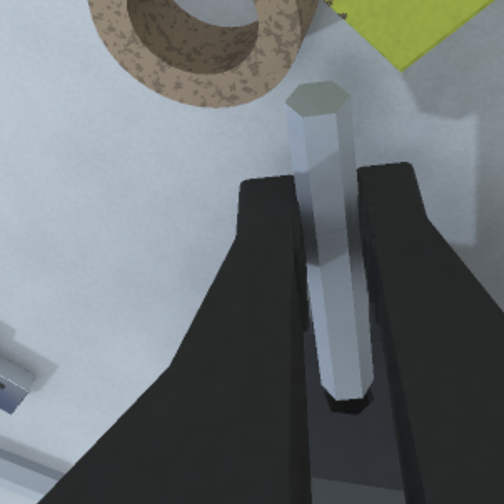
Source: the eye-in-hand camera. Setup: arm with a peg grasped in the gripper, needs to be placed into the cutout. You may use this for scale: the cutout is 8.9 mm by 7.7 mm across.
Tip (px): x=347, y=381
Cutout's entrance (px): x=349, y=395
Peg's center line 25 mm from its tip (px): x=335, y=270
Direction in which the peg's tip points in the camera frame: [0.13, 0.71, 0.69]
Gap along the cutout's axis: 8 mm
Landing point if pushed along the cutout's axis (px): x=350, y=411

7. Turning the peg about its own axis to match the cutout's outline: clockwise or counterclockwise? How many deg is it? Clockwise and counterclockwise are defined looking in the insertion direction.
16.6° clockwise

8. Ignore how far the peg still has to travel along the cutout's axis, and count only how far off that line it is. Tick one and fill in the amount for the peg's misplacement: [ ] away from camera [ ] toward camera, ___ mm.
Toward camera, 3 mm

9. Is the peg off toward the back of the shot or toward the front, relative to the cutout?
Toward the front
